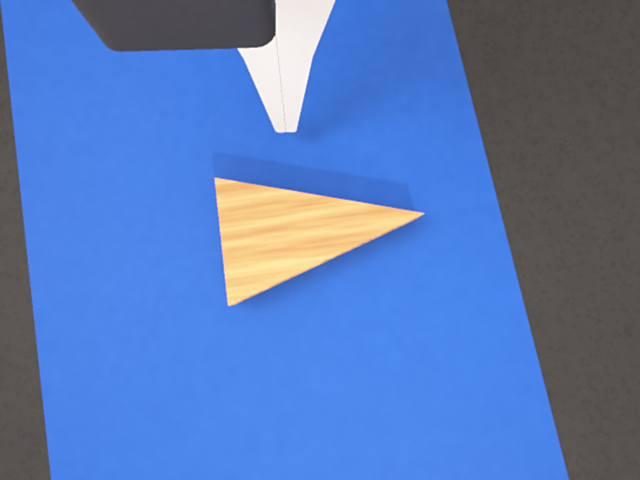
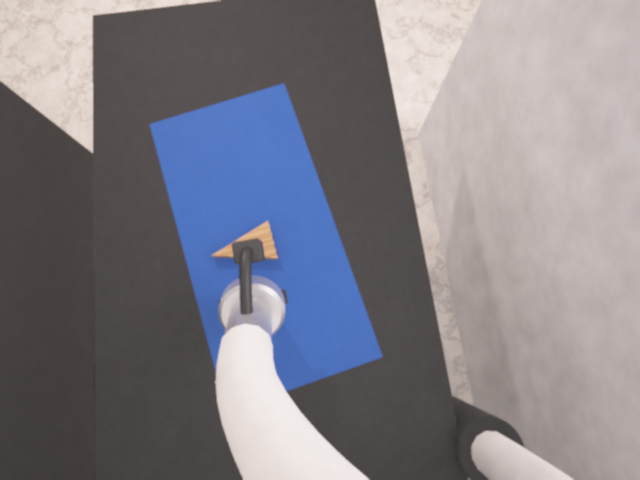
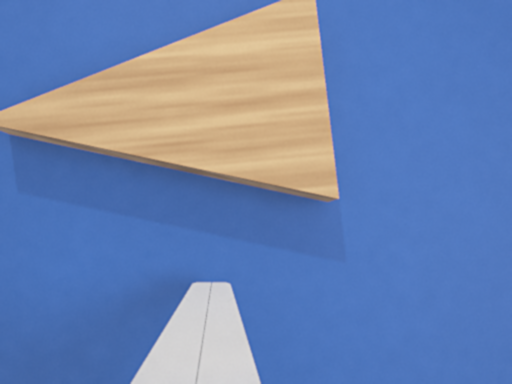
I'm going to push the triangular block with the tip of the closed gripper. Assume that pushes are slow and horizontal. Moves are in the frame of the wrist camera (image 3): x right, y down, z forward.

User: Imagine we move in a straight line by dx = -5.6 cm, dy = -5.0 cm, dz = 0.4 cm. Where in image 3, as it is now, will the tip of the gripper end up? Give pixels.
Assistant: (13, 106)

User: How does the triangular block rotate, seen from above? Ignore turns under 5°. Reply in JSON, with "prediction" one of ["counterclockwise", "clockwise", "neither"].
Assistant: {"prediction": "clockwise"}
